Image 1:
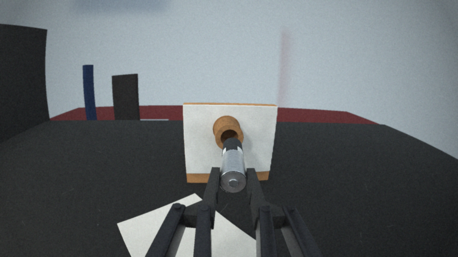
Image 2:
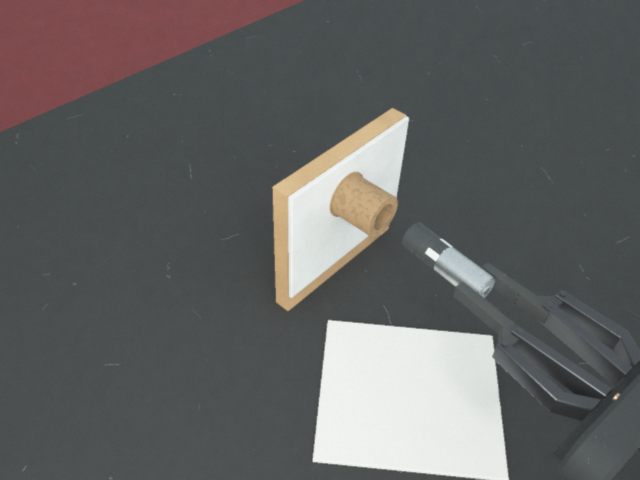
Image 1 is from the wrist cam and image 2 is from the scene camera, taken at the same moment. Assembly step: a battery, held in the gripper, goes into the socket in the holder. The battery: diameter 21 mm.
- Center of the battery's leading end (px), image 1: [232, 146]
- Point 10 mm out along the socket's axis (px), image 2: [393, 223]
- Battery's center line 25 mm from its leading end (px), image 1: [232, 156]
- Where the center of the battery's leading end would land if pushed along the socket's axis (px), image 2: [383, 216]
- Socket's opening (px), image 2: [383, 217]
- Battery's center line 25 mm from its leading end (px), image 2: [436, 253]
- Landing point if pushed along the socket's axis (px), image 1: [229, 137]
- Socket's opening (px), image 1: [229, 138]
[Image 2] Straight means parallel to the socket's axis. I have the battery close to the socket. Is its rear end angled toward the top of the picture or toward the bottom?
Bottom
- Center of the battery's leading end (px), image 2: [411, 234]
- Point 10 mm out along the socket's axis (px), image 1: [230, 141]
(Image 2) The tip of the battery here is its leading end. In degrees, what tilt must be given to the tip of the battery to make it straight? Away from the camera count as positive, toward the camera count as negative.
-5°
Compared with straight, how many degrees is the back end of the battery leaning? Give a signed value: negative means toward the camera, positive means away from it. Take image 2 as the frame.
-5°
